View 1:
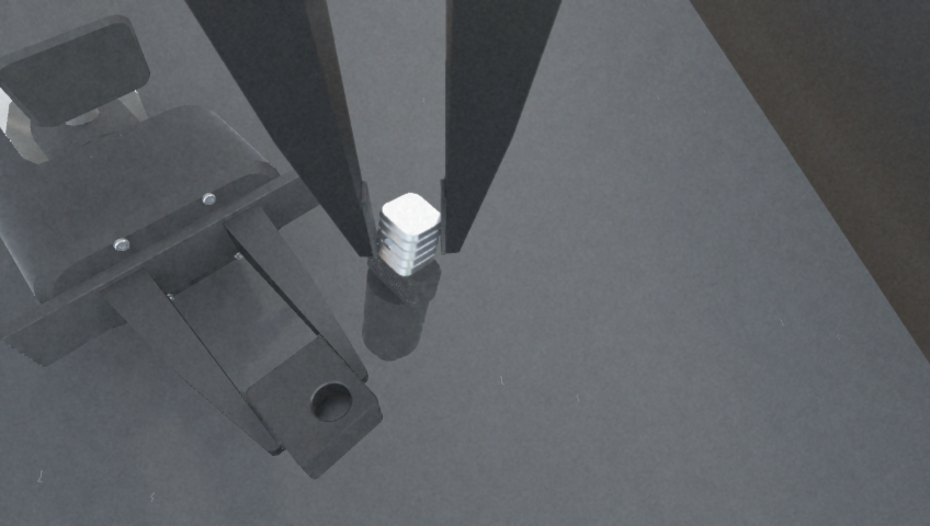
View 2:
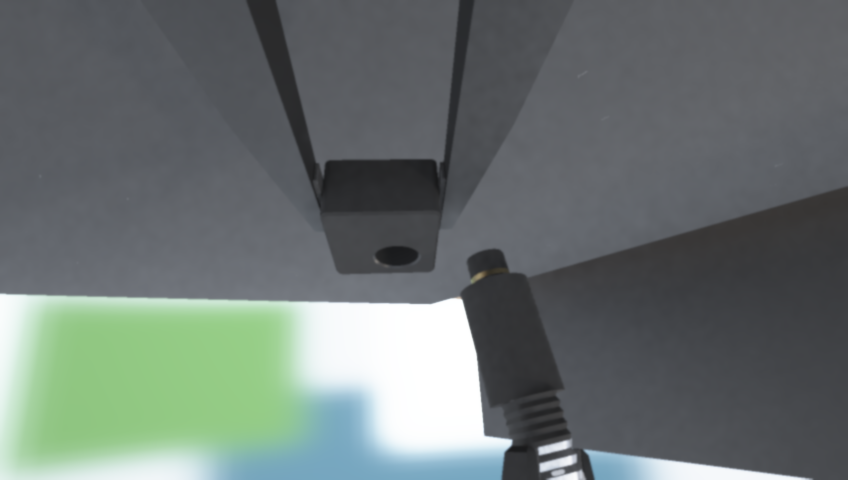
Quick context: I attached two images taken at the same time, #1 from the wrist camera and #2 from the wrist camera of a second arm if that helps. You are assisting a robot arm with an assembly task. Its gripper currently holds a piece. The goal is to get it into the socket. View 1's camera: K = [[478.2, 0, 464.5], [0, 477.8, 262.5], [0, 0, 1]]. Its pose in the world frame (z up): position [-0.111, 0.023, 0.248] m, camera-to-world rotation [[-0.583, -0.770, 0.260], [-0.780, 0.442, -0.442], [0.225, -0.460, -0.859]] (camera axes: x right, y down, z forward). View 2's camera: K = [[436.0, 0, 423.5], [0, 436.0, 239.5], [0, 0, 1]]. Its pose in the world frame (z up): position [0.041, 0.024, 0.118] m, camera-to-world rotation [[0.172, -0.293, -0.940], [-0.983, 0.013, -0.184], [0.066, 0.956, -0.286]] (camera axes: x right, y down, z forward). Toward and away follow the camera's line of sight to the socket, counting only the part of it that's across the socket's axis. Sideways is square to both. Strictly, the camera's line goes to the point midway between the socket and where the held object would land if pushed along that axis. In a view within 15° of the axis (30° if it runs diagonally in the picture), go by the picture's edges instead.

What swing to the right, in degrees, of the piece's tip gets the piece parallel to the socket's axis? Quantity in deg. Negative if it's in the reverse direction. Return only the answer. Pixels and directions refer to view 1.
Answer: +11
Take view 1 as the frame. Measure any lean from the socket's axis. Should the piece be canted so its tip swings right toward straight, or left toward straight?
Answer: Right
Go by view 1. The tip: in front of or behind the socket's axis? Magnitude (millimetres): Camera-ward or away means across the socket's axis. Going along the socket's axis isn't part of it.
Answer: behind, 10 mm
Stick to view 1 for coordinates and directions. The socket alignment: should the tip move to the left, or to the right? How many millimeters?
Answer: left, 23 mm
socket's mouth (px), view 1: (331, 401)
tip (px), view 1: (388, 347)
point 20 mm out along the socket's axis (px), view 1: (318, 375)
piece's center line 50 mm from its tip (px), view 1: (405, 251)
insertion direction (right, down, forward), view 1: [-0.03, 0.60, 0.80]
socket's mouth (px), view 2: (396, 257)
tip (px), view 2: (484, 257)
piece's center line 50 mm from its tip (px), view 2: (541, 446)
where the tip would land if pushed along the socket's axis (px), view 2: (484, 253)
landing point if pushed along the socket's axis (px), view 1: (389, 349)
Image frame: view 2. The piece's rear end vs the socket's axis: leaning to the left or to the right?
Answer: right
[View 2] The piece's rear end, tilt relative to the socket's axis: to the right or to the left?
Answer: right
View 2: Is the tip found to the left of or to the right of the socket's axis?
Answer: right
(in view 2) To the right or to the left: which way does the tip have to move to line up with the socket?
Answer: left
